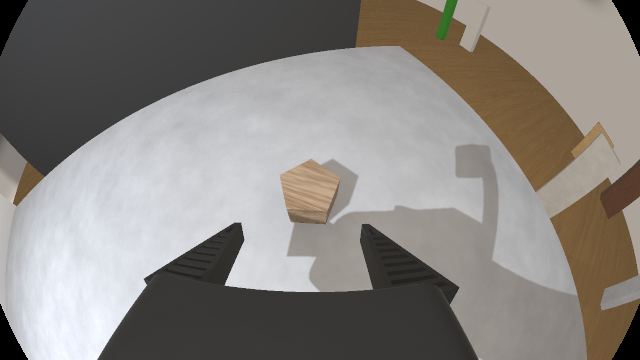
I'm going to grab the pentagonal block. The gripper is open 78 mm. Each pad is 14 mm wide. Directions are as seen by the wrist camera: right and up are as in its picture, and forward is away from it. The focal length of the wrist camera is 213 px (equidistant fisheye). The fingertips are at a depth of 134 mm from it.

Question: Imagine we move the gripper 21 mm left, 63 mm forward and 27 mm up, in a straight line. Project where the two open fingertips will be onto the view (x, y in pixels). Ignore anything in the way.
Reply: (244, 187) and (325, 187)

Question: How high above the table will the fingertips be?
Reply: 18 mm

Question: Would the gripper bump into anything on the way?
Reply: Yes.

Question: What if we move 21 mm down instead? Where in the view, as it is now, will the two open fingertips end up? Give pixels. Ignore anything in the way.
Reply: (245, 260) and (359, 262)

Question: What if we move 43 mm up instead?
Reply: (241, 166) and (361, 166)

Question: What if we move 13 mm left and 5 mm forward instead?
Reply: (227, 228) and (340, 231)

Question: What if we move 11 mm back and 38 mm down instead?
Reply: (242, 289) and (361, 292)

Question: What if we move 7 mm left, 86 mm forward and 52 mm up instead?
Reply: (264, 163) and (338, 162)

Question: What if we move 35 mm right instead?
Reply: (294, 233) and (409, 230)

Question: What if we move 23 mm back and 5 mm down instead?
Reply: (229, 248) and (368, 251)

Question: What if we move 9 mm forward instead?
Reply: (247, 228) and (358, 229)
